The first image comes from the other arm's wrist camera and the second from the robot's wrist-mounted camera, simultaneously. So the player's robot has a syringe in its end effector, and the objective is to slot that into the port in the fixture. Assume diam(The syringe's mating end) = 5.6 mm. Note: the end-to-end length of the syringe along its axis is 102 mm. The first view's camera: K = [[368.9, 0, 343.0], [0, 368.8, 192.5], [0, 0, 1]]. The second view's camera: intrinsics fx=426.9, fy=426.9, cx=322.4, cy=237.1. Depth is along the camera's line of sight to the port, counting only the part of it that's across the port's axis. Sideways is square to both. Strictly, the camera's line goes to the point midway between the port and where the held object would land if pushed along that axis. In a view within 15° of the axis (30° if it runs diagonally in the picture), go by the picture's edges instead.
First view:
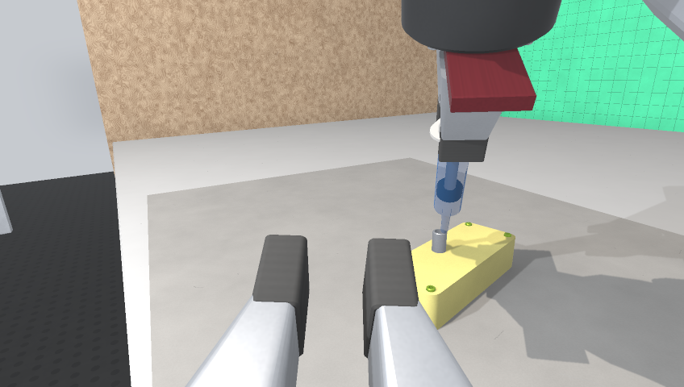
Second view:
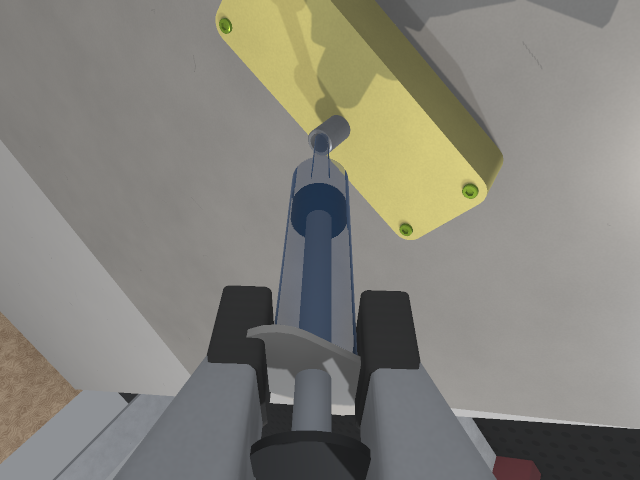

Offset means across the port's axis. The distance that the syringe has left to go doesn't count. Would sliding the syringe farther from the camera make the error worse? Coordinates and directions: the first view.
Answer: No

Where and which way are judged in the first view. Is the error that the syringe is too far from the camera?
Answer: No

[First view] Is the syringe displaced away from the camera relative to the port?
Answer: No

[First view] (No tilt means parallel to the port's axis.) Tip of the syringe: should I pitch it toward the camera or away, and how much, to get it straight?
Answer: Toward, 29°

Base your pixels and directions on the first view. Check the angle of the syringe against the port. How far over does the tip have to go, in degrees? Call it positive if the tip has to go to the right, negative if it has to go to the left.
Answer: +2°

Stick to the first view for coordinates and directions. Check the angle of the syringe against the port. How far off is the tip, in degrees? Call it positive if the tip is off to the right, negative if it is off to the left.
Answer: -2°

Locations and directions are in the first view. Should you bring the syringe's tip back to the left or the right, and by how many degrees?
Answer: The right, 2°

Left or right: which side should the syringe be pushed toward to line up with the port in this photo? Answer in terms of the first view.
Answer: left

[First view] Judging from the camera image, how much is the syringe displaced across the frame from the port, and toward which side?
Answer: 2.8 mm toward the right
